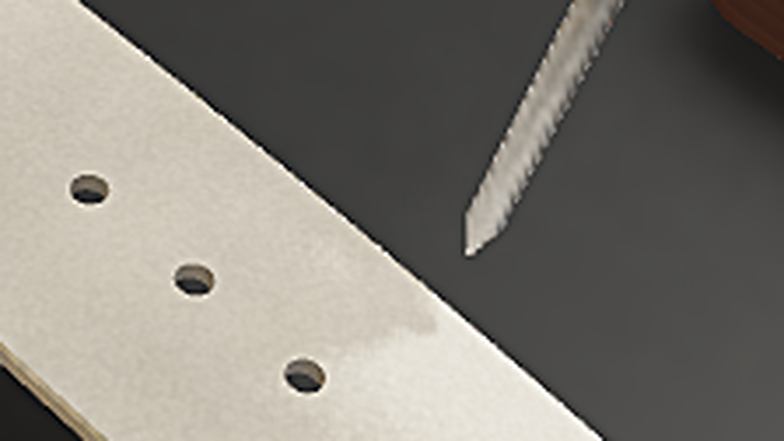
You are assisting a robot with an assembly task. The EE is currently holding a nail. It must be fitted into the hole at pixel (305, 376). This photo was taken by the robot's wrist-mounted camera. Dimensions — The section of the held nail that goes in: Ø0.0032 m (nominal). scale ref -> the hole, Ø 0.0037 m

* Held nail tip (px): [469, 253]
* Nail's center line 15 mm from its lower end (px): [523, 144]
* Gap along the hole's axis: 12 mm
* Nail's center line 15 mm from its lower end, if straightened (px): [520, 137]
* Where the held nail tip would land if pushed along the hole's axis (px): [432, 336]
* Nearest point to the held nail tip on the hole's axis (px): [334, 291]
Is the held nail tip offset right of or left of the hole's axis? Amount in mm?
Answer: 9 mm right
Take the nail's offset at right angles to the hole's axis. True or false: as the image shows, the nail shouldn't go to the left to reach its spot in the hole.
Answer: False
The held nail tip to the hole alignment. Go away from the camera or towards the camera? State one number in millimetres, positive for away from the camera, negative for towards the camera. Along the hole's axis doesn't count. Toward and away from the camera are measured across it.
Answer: -9
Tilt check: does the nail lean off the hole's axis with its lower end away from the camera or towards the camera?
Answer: Away
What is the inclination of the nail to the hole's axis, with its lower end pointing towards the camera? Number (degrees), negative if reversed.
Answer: -2
